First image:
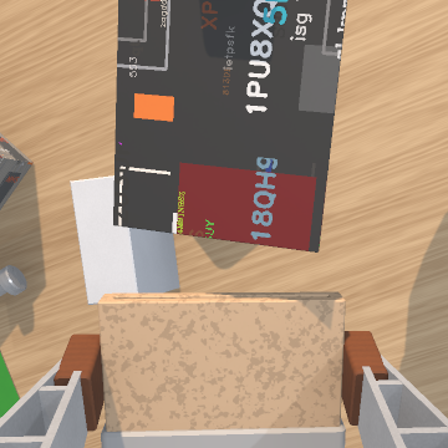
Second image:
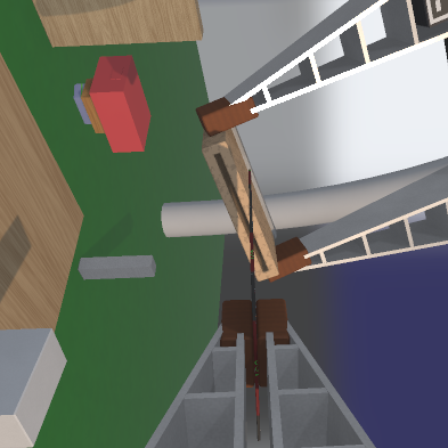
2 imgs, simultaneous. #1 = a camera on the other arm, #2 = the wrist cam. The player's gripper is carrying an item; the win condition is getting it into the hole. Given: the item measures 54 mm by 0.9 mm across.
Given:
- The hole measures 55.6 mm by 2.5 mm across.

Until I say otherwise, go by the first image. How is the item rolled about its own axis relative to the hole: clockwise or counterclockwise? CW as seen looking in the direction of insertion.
Clockwise
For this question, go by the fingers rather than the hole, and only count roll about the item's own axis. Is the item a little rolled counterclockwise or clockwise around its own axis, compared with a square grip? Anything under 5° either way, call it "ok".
ok
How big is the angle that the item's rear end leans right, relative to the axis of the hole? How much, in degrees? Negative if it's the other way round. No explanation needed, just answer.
4.7
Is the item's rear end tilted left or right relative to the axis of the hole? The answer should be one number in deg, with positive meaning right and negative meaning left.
4.7
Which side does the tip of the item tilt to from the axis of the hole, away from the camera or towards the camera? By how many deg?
Away, 0.4°
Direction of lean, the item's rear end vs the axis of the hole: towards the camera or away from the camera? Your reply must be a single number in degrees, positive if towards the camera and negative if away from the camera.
0.4
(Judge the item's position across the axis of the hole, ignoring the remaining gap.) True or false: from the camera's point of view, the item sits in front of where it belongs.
True
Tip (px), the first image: x=212, y=238
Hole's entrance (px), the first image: x=223, y=296
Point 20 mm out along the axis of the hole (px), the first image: x=222, y=219
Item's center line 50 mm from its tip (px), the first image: x=227, y=20
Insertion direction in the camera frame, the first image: [-0.01, 0.96, 0.29]
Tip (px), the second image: x=252, y=237
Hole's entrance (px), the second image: x=242, y=216
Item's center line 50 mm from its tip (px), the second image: x=254, y=299
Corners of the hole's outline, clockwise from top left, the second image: x=213, y=155, x=219, y=153, x=268, y=271, x=263, y=272
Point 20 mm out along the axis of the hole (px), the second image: x=244, y=239
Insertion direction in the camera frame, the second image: [-0.12, -0.56, 0.82]
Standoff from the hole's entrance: 15 mm
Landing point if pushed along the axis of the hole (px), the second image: x=250, y=220
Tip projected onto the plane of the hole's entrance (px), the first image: x=213, y=298
